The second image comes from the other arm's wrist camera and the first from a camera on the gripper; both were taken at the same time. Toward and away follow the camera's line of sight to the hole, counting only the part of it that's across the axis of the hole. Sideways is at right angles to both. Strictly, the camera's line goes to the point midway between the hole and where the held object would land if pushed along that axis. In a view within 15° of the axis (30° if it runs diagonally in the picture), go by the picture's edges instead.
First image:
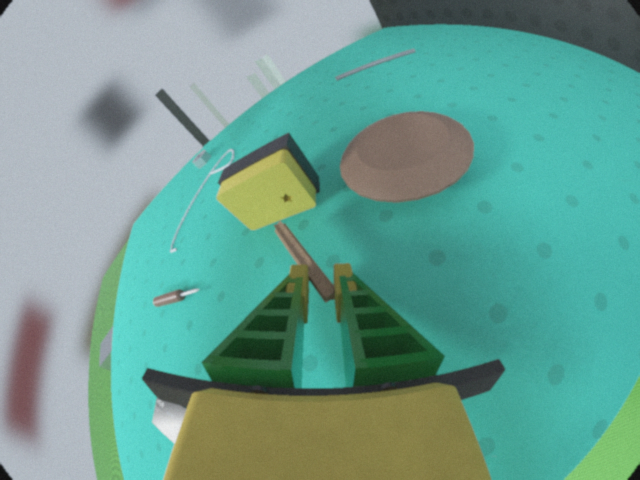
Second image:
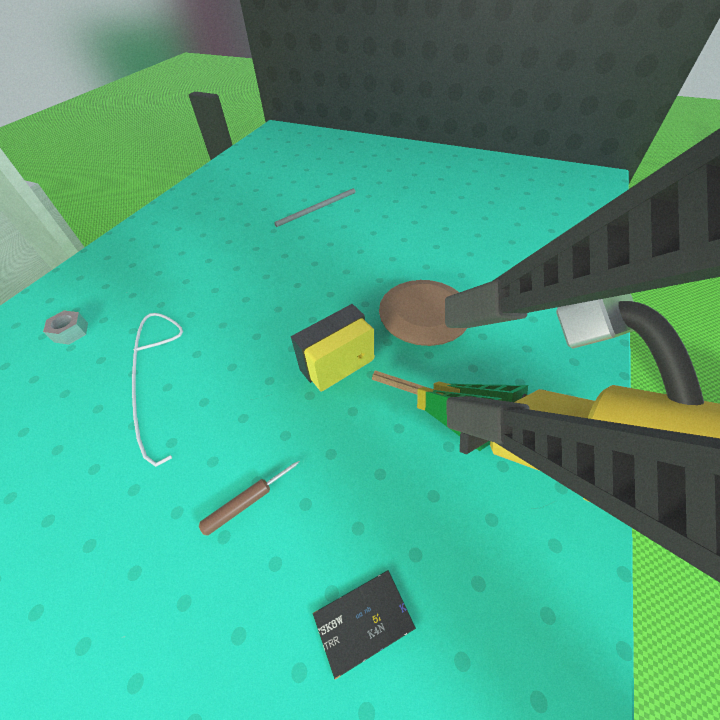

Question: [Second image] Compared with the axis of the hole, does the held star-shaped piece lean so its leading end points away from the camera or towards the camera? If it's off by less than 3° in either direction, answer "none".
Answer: towards

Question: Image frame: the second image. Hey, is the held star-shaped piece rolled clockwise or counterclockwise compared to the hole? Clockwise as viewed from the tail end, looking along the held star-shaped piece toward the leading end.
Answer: clockwise

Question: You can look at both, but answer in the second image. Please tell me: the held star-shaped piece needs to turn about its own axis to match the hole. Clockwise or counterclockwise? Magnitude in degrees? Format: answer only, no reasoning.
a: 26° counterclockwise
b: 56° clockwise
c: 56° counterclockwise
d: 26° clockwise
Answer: a

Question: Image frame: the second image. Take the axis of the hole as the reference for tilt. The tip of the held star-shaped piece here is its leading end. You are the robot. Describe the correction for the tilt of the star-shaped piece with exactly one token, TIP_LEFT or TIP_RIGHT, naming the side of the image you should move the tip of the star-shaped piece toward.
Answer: TIP_RIGHT

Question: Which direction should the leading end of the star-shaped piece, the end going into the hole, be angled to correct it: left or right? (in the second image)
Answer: right
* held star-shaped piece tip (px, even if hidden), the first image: (278, 225)
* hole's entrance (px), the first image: (287, 198)
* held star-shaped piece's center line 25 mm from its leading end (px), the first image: (294, 247)
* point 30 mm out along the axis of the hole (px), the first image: (283, 230)
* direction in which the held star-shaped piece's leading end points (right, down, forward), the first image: [-0.50, -0.56, 0.67]
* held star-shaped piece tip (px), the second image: (373, 375)
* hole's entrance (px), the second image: (360, 356)
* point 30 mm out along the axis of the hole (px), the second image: (380, 376)
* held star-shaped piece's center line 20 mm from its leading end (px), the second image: (394, 381)
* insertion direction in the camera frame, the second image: [-0.59, -0.62, 0.51]
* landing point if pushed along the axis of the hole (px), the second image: (357, 358)
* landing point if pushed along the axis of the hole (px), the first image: (282, 200)

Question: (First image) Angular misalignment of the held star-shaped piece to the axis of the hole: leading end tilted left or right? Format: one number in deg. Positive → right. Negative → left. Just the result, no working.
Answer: -26

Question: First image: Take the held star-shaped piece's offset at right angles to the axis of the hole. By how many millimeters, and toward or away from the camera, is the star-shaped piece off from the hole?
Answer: 2.5 mm away from the camera.

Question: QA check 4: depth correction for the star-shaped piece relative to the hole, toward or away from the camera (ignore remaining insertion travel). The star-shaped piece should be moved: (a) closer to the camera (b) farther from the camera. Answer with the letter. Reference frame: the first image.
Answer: a
